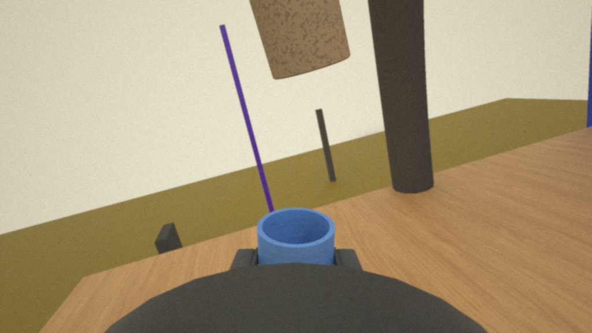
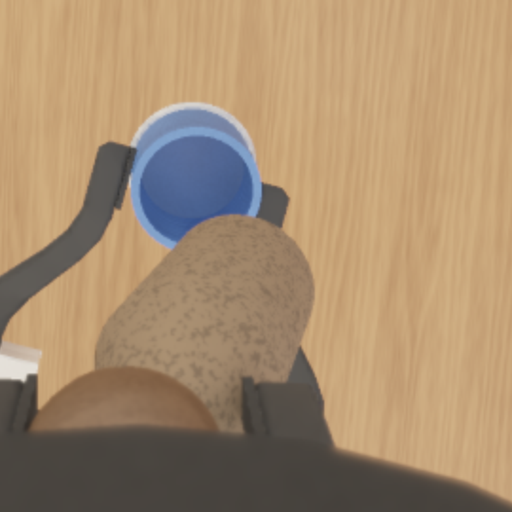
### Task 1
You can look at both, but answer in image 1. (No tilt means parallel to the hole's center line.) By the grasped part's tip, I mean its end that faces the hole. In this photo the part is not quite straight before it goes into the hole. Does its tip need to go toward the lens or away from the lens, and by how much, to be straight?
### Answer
Toward the lens, 3°

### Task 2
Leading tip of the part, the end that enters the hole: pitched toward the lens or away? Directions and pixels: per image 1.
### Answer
Away

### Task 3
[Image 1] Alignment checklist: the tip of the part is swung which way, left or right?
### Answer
right

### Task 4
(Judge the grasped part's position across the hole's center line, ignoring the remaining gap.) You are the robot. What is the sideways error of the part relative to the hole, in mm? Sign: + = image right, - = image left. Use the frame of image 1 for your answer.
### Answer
+5 mm

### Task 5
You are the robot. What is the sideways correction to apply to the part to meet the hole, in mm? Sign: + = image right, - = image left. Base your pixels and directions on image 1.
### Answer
-5 mm
